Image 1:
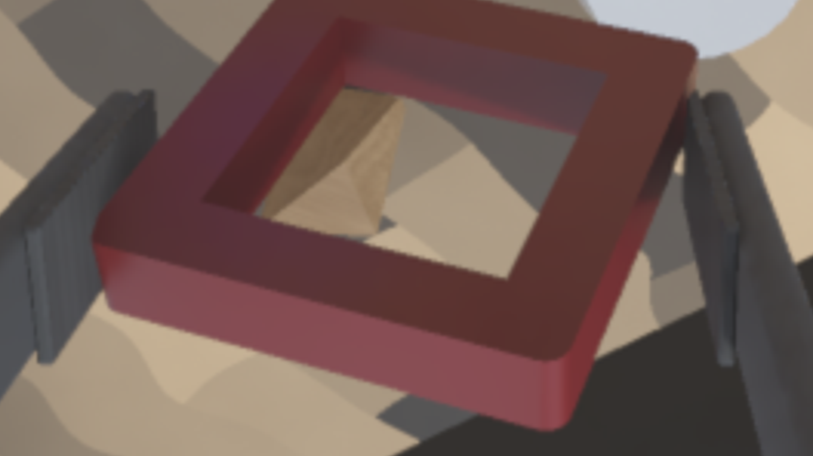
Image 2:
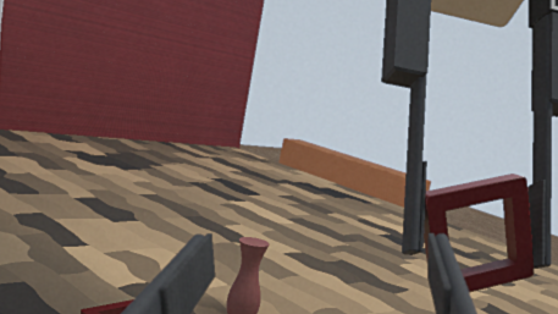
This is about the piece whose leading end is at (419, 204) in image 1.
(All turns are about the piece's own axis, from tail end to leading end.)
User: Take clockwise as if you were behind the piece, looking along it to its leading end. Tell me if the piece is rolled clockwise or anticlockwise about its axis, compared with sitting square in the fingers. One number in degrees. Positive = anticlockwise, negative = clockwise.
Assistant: -18.9
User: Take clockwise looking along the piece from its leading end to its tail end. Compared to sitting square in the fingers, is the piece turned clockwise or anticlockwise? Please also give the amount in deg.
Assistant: anticlockwise, 18.9°
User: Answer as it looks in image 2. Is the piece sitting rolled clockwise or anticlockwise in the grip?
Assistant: anticlockwise
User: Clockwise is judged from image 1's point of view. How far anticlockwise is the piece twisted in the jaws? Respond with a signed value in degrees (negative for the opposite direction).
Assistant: -18.9
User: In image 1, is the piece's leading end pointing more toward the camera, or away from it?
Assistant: away
